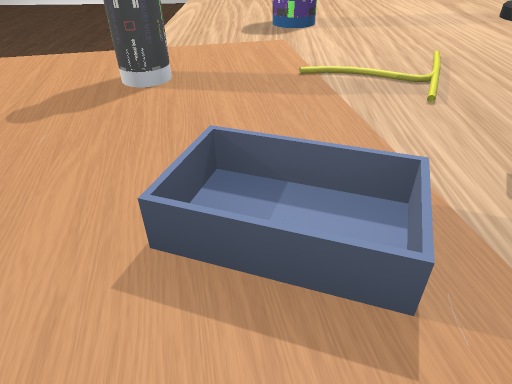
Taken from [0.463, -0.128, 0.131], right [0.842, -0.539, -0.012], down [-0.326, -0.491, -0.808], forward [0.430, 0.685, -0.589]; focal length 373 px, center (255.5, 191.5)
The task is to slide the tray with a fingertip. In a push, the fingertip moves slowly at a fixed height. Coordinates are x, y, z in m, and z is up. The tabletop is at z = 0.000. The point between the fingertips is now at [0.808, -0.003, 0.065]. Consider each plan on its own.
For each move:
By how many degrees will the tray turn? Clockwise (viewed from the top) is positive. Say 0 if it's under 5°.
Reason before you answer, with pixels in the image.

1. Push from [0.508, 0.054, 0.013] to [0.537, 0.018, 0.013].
Center of mass: [291, 209]
Path: [152, 178] to [228, 193]
The line of the push goes through the center of mass.
That leaves almost no lever to turn it.
Answer: 0

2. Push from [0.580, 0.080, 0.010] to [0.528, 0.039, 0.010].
Center of mass: [291, 209]
Path: [239, 133] to [197, 183]
Looking along the push, its line passes 0.057 m right of the center of mass.
Pushing on the right turns it counterclockwise.
Answer: -21
